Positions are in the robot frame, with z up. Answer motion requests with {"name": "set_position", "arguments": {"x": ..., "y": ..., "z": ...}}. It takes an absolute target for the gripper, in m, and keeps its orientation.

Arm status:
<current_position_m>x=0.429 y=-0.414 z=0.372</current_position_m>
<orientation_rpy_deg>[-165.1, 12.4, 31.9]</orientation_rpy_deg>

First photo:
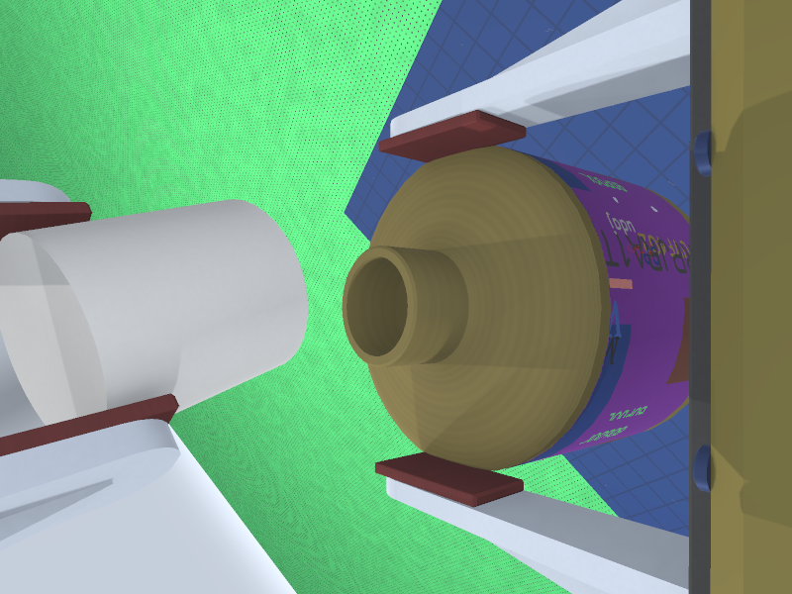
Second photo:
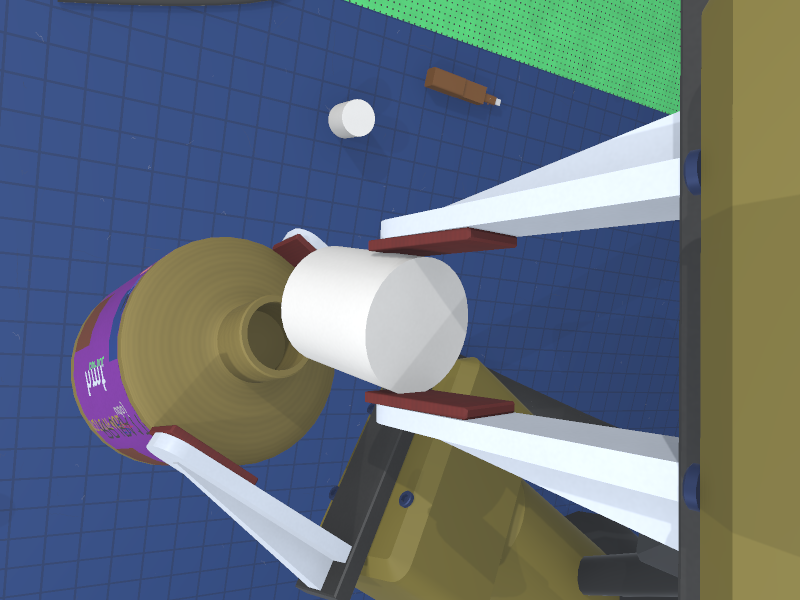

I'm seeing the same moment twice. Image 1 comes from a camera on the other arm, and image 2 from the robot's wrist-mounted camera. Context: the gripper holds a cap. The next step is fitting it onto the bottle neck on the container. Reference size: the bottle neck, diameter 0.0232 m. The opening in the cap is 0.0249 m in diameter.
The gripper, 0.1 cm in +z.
{"name": "set_position", "arguments": {"x": 0.429, "y": -0.414, "z": 0.373}}
